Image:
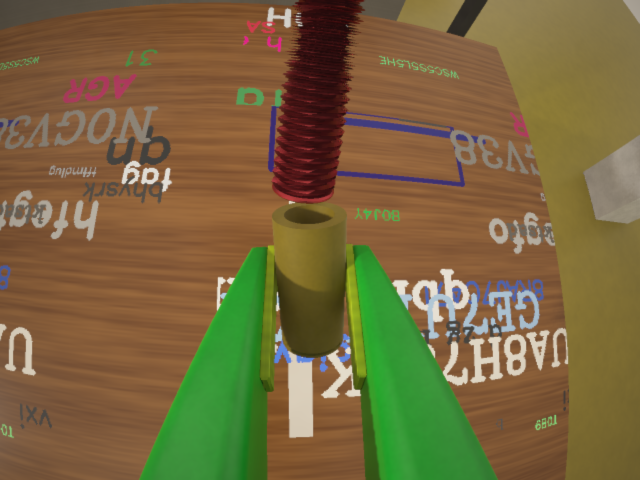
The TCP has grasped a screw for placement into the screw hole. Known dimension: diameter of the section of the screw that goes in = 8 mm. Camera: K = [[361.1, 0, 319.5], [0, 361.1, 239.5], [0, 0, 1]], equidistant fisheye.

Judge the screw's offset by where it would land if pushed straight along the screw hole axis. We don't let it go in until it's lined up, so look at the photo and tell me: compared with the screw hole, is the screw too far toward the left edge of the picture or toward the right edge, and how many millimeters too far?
Toward the left edge, 0.9 mm
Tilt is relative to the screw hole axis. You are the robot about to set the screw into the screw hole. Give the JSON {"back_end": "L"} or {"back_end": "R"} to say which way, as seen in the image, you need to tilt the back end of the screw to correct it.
{"back_end": "L"}
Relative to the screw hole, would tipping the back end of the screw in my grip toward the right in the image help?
No
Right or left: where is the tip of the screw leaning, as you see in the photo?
left
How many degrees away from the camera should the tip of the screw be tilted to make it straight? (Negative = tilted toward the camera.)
-6°
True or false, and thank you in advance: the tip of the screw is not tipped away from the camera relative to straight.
False
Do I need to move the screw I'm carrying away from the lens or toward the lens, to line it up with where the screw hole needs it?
I need to move it away from the lens.
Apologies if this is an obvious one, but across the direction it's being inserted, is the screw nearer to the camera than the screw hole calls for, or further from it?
nearer
